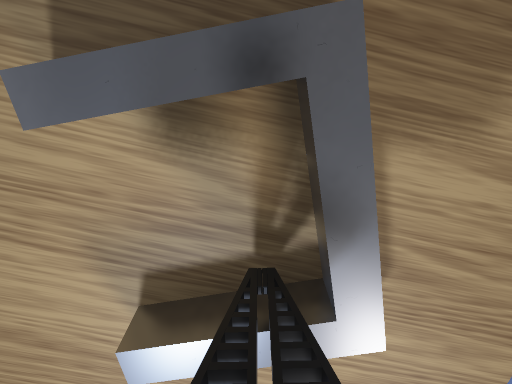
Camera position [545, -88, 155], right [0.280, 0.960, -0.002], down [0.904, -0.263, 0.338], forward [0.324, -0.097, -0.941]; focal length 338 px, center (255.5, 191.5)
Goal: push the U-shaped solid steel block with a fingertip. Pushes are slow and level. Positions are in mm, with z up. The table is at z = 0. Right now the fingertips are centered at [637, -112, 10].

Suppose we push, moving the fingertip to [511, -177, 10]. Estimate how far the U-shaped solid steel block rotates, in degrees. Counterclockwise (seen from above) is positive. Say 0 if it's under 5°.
-13

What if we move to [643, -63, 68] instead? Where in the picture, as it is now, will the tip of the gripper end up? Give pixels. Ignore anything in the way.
[415, 350]

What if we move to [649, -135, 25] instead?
[222, 322]

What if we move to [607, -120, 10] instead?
[228, 223]
